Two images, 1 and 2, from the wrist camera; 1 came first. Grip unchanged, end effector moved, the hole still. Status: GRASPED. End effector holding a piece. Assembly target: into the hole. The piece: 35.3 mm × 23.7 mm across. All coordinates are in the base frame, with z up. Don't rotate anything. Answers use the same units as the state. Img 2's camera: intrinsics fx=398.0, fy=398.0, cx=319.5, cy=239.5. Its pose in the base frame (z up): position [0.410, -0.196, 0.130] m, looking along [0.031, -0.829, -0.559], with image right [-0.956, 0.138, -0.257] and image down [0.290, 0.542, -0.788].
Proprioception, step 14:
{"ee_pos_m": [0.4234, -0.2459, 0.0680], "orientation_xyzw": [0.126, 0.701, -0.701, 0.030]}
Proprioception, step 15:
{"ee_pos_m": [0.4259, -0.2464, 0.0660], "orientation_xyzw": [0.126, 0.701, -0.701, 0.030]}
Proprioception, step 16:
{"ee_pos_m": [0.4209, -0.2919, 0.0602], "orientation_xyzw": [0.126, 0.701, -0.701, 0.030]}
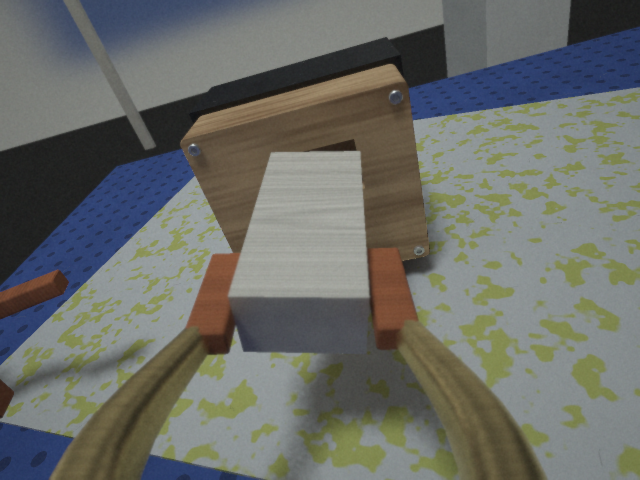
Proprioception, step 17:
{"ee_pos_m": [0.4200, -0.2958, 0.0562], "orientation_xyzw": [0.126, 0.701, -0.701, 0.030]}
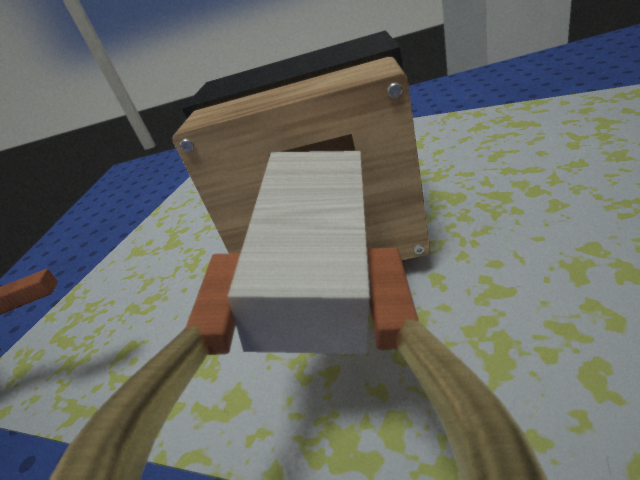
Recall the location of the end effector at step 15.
[0.4259, -0.2464, 0.0660]
